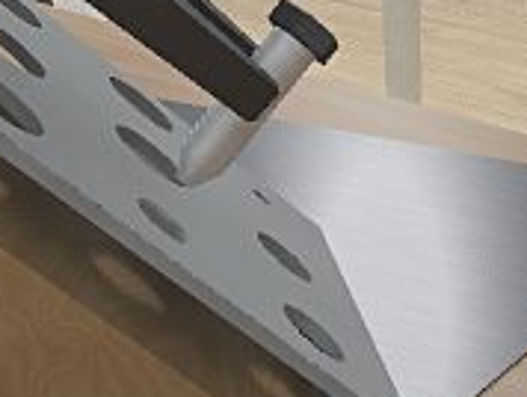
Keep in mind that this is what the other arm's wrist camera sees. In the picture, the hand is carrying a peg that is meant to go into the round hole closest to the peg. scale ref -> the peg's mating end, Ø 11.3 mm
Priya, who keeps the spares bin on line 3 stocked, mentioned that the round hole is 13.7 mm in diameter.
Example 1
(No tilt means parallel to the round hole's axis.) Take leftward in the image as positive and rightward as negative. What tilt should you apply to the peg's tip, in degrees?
2°
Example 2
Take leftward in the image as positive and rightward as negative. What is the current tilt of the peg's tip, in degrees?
-2°
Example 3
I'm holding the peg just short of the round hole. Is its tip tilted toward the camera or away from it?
Toward the camera.
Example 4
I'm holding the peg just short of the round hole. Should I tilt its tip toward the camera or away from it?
Away from the camera.
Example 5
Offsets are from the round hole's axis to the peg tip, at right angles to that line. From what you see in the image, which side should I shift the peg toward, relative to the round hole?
The right
